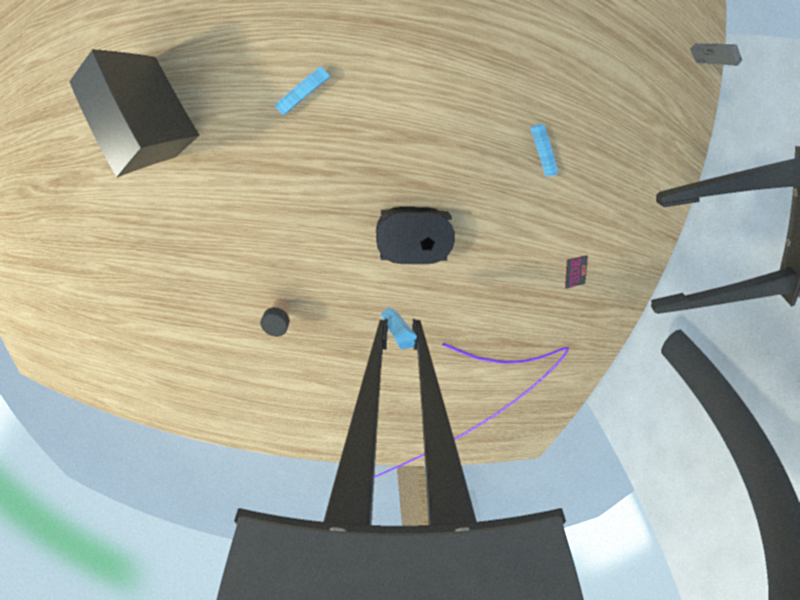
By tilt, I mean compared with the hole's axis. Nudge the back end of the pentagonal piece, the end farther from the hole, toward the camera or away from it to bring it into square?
Away from it
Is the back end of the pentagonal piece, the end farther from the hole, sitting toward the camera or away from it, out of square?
Toward the camera
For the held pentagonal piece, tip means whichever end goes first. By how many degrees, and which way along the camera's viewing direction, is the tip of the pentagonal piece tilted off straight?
12.1° away from the camera
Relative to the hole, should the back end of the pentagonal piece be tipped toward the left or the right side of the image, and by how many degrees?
Toward the left side, 13.3 degrees
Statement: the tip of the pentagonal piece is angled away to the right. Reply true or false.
false
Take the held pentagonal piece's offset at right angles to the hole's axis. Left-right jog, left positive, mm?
-36.4 mm
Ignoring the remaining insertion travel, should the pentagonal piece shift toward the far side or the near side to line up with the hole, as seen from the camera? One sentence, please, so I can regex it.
It should shift toward the near side.
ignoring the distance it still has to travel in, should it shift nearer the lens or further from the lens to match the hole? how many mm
nearer the lens, 23.5 mm
